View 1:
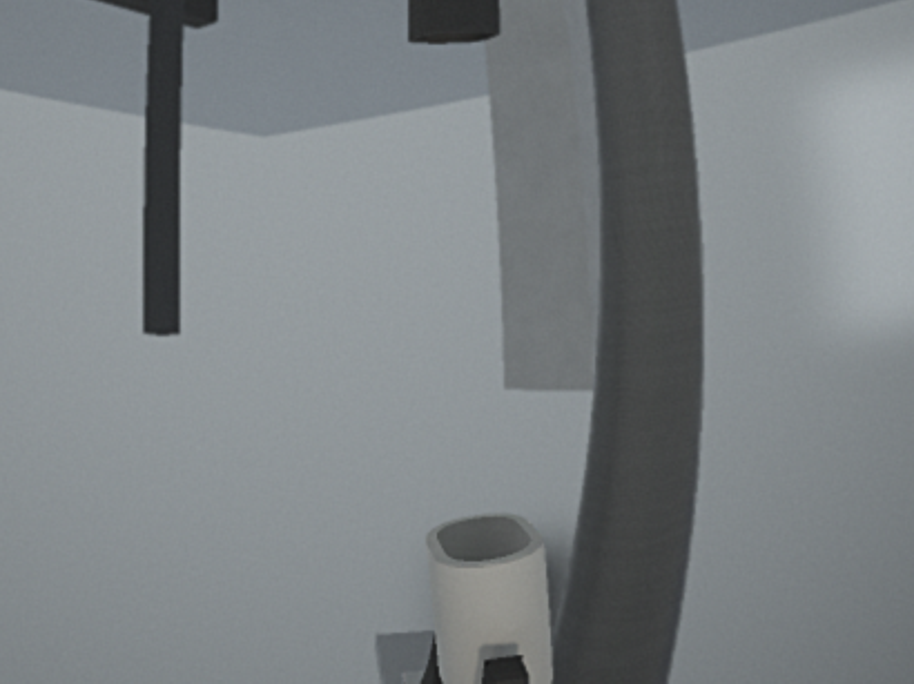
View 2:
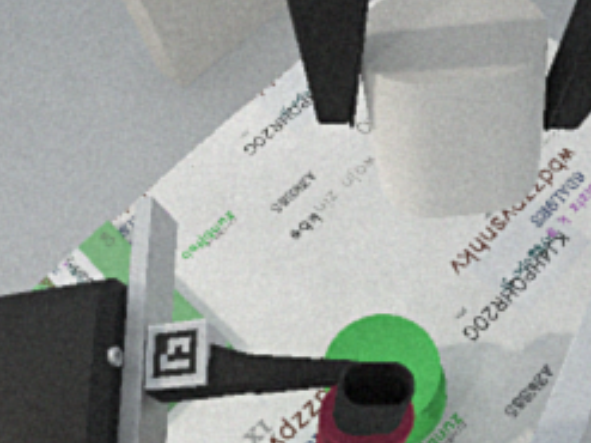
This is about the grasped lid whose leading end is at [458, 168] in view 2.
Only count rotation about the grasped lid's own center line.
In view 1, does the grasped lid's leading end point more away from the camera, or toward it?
toward
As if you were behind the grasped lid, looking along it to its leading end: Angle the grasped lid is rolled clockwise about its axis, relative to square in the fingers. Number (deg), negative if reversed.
1
